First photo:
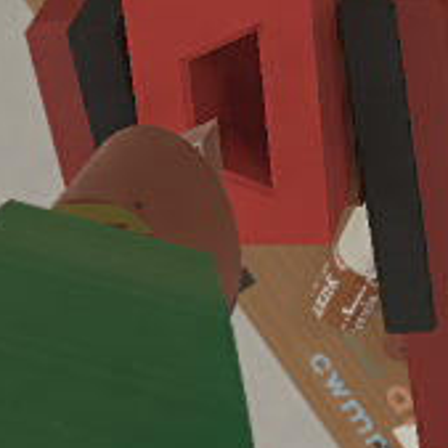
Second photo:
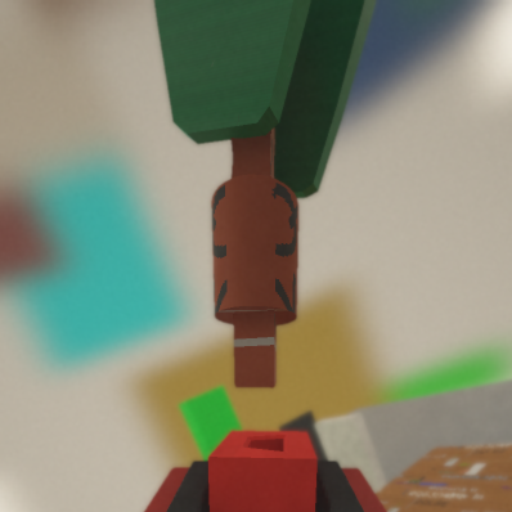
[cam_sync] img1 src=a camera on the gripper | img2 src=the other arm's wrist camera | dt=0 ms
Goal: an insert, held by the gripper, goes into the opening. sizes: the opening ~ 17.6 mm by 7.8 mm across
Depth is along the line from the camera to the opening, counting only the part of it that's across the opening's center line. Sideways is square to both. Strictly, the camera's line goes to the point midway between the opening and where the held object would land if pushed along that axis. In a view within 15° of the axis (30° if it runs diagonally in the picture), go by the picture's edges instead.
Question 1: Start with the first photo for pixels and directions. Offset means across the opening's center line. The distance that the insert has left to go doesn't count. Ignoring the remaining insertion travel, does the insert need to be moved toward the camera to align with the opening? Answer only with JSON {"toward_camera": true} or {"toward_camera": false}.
{"toward_camera": true}
